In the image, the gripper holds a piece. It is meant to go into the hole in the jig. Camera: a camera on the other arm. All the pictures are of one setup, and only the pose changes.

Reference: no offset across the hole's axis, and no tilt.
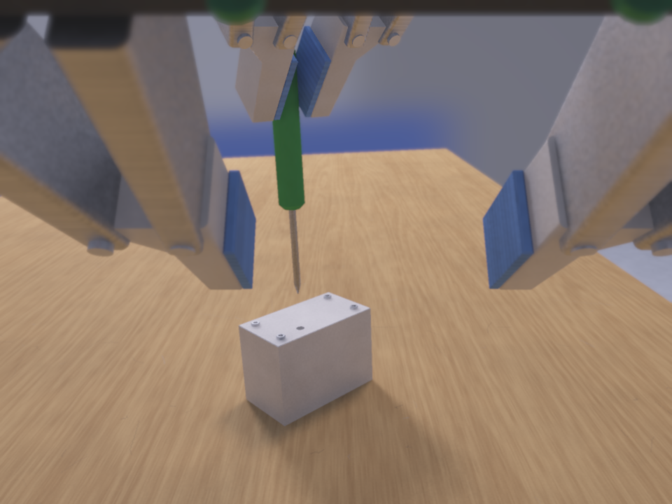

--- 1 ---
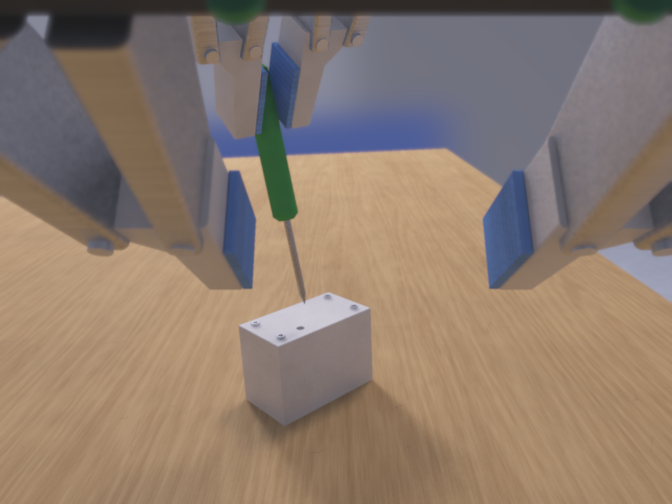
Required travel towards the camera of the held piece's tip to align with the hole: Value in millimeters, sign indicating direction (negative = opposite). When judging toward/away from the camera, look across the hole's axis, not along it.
0
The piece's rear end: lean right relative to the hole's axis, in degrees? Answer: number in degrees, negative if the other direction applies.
-8

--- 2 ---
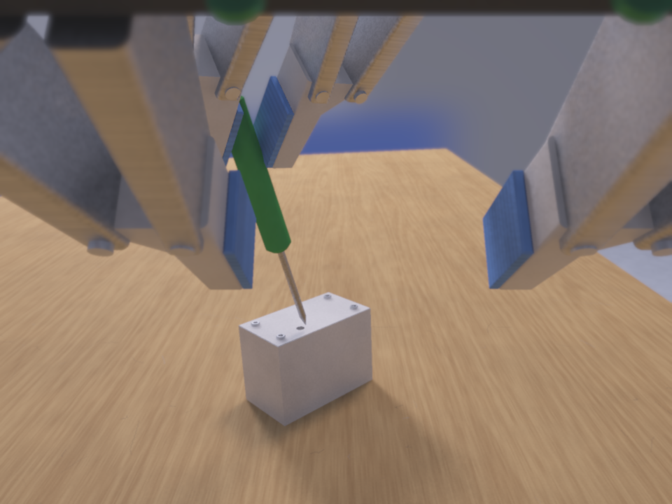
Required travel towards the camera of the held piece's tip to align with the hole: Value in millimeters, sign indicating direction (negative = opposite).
-3
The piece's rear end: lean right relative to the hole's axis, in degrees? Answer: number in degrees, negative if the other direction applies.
-13

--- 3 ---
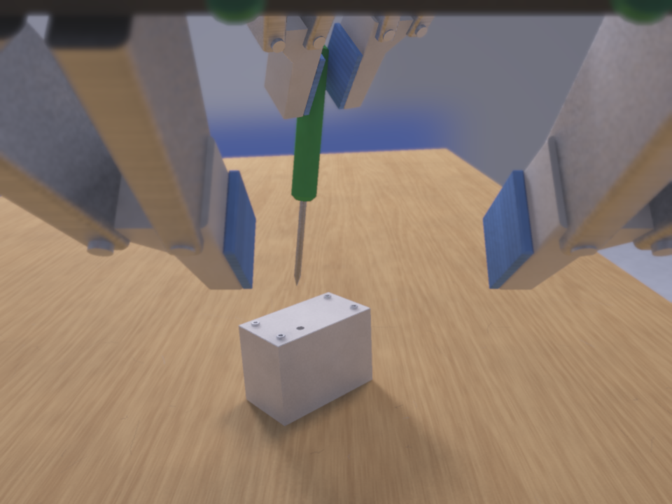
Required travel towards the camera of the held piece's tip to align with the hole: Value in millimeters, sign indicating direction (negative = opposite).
+5
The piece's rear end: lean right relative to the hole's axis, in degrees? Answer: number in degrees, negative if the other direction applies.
+8

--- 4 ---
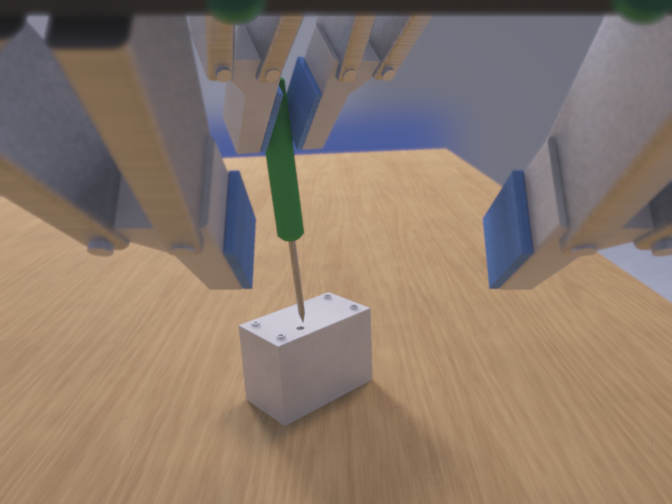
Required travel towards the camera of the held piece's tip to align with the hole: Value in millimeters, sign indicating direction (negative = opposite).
-7
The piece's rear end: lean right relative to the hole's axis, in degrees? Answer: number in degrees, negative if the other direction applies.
-4

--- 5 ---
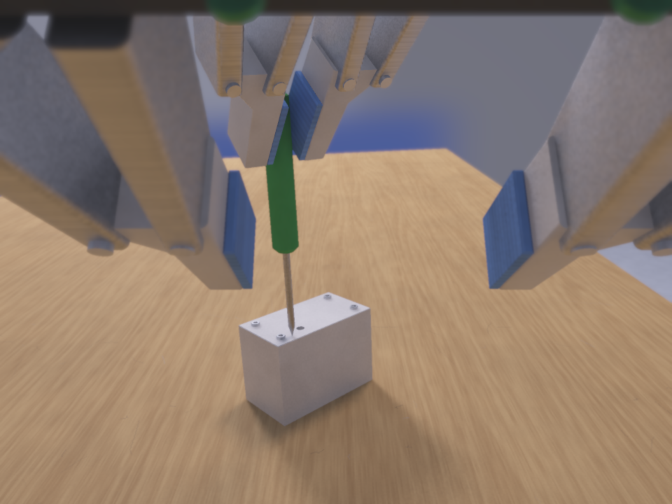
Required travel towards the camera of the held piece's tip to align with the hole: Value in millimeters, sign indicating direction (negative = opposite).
-7
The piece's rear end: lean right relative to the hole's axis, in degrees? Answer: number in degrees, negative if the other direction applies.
0

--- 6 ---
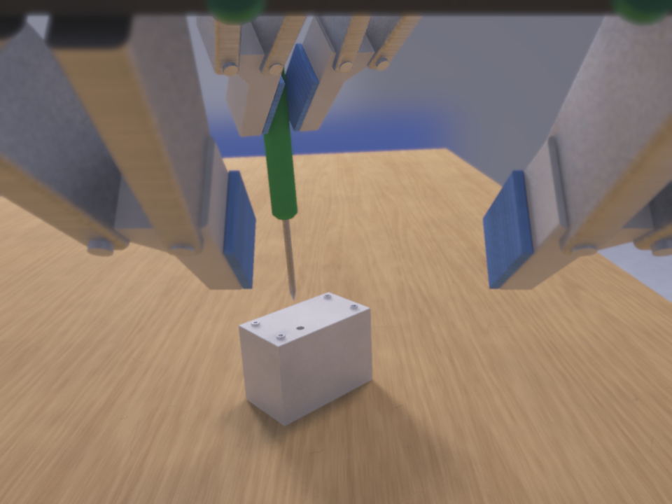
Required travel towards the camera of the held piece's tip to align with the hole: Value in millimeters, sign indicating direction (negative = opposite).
+4
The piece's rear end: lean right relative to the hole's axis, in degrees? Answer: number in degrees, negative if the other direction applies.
-2

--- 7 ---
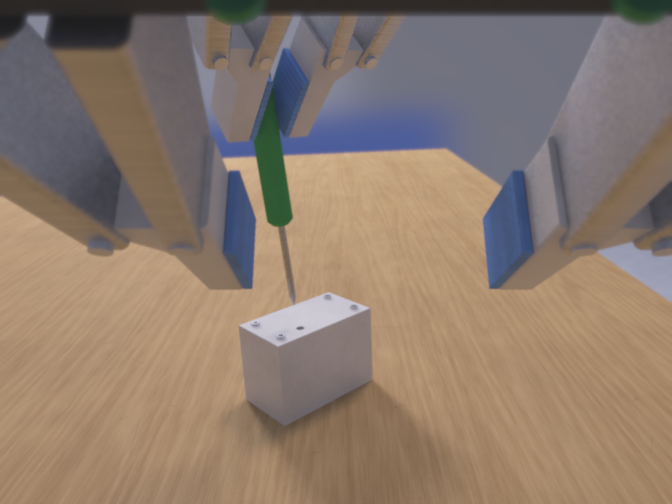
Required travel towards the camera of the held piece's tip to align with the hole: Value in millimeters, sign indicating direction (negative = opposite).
+4
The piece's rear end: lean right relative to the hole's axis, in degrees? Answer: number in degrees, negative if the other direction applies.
-5
